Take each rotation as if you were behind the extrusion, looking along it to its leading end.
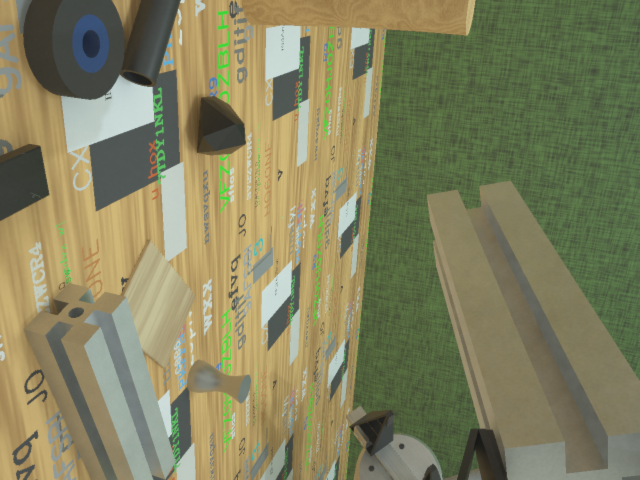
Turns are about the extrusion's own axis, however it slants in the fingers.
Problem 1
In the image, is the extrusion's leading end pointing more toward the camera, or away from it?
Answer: Away
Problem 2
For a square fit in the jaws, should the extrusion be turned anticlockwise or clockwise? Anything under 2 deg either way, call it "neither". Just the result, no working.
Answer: Clockwise
